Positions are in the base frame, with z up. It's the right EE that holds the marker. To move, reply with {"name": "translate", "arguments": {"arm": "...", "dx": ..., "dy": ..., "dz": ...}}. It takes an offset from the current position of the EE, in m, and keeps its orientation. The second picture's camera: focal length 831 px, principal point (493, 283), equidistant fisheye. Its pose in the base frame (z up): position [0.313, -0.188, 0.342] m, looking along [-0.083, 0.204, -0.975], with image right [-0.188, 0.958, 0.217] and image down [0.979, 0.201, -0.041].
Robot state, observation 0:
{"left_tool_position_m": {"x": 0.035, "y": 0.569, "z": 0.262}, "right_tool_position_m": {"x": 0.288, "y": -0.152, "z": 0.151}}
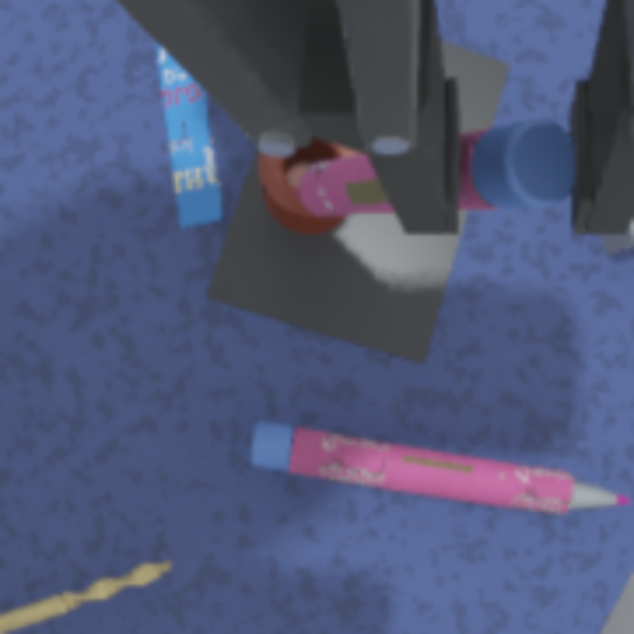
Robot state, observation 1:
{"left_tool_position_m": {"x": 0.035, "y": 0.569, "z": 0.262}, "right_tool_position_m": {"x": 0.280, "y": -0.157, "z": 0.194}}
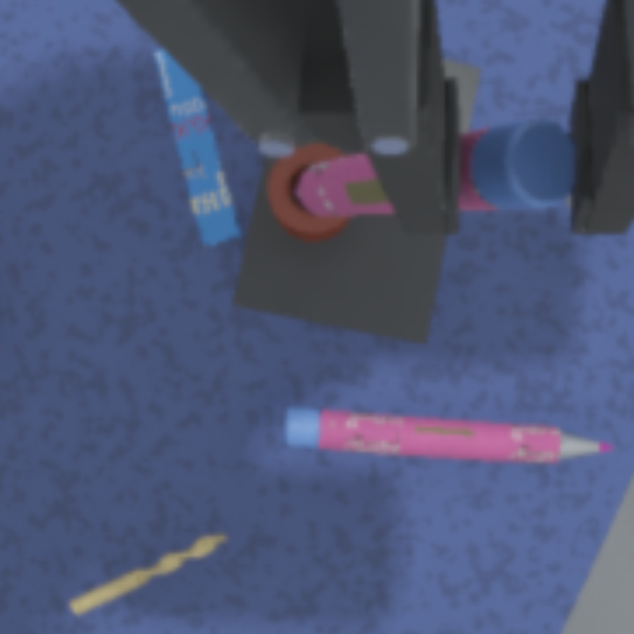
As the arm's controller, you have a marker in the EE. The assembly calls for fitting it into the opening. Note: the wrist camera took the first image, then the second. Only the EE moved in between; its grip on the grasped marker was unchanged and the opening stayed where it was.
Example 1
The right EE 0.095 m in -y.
{"name": "translate", "arguments": {"arm": "right", "dx": 0.000, "dy": -0.095, "dz": 0.000}}

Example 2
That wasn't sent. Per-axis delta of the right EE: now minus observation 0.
{"x": -0.008, "y": -0.005, "z": 0.043}
